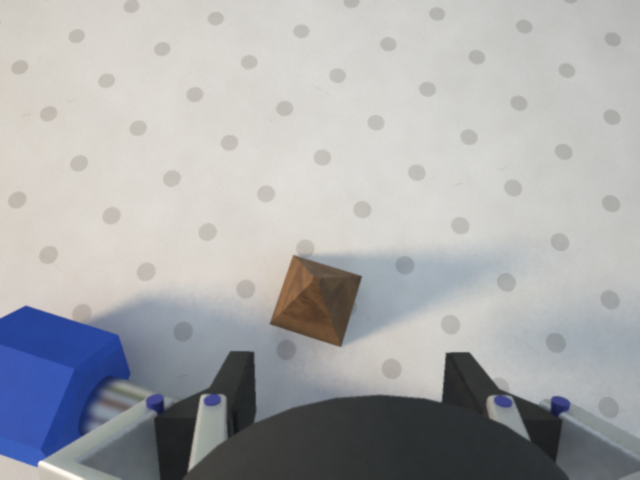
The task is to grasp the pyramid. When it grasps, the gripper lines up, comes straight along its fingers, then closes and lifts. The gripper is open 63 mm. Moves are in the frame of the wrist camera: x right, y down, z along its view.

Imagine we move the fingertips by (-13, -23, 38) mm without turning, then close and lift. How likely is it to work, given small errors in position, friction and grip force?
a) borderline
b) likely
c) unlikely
b
